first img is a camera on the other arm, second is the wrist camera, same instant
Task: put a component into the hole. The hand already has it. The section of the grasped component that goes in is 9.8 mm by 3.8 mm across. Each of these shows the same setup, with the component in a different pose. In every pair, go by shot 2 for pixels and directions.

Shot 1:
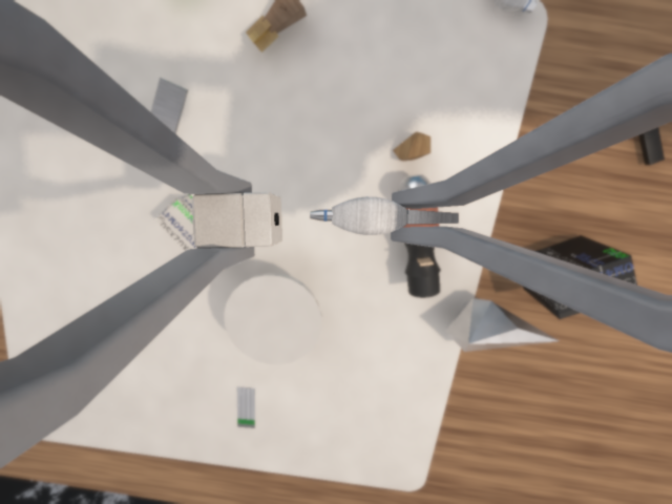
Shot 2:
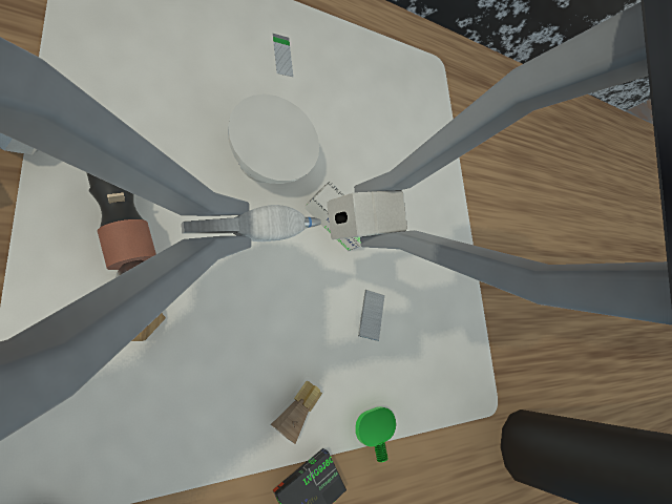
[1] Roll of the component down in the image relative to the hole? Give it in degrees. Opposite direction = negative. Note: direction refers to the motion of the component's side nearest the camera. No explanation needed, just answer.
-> +1
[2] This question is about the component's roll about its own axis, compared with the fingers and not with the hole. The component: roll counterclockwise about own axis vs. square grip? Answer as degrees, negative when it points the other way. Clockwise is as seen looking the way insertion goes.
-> +4
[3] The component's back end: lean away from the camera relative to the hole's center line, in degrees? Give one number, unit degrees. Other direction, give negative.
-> 0
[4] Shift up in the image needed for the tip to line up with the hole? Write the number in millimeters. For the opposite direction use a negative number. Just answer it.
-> +1
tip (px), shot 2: [317, 222]
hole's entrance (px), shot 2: [341, 217]
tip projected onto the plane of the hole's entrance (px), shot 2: [344, 219]
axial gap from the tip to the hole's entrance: 11 mm

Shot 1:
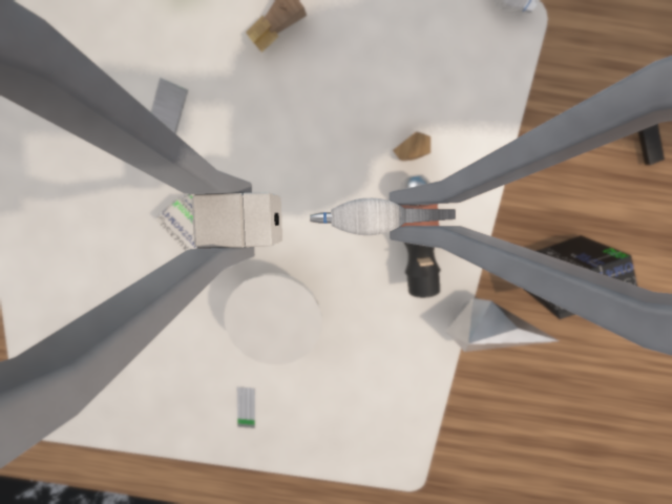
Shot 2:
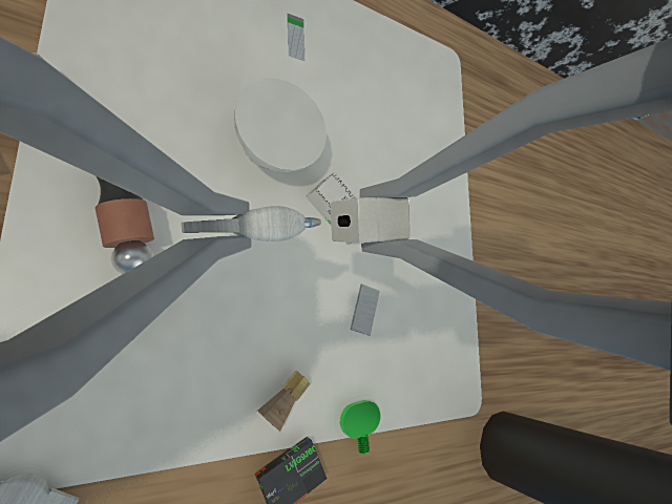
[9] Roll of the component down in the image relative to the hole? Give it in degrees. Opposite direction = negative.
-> 0
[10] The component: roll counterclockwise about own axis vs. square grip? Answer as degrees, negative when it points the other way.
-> 0
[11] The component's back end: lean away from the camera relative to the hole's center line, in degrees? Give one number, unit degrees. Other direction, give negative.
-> 0
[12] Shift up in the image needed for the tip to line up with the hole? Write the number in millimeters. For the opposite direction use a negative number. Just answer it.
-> 0
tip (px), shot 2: [317, 222]
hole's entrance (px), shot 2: [343, 221]
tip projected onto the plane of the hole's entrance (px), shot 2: [343, 221]
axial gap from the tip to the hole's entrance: 11 mm

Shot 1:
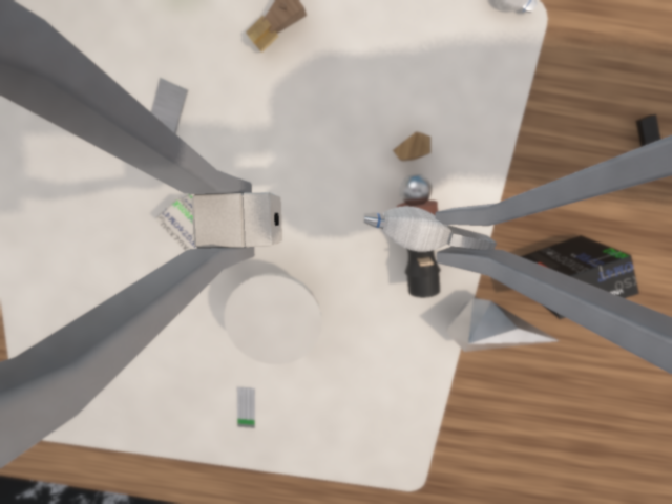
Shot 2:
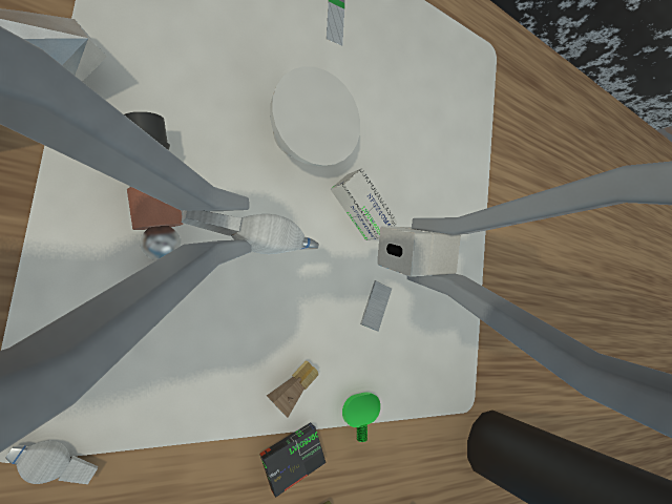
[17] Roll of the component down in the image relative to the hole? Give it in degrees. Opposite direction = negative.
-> -15
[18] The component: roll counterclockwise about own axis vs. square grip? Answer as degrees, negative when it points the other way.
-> +8
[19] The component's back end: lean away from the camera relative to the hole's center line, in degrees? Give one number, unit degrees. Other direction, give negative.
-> -2
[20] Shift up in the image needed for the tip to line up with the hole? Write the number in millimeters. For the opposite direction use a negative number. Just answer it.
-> -2
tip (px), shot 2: [315, 246]
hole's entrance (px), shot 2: [394, 250]
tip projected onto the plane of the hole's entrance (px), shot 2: [380, 245]
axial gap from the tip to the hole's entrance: 30 mm

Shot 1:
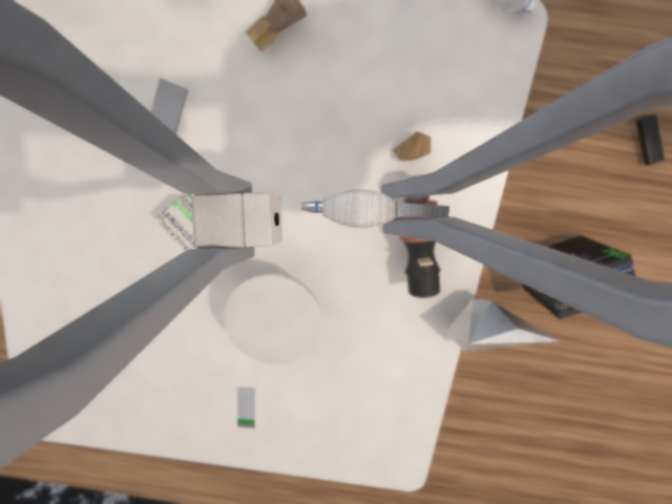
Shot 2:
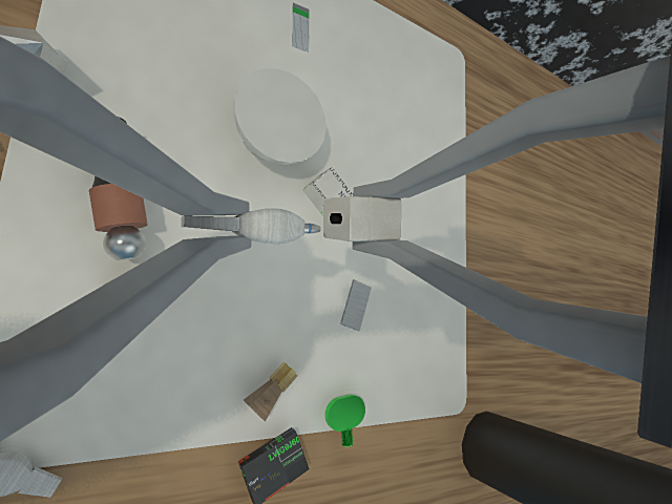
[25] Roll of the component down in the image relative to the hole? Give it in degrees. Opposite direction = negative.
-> -2
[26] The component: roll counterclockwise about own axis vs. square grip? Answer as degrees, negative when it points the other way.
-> 0
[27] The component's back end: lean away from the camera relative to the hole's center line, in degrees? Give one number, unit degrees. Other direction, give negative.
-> 0
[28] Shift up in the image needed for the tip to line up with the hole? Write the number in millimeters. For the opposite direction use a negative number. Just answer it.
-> +4
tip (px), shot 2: [317, 229]
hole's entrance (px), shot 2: [335, 218]
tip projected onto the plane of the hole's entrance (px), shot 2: [337, 228]
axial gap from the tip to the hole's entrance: 9 mm
